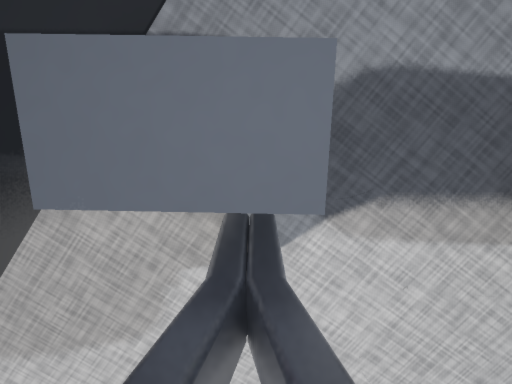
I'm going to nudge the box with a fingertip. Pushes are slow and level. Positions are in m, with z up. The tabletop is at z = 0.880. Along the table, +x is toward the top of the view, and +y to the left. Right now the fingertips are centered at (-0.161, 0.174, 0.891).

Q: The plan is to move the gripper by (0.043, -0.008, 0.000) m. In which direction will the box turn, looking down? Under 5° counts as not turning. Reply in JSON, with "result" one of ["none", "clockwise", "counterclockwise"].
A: {"result": "counterclockwise"}

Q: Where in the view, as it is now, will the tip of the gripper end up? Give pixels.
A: (276, 107)

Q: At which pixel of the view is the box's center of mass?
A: (192, 116)
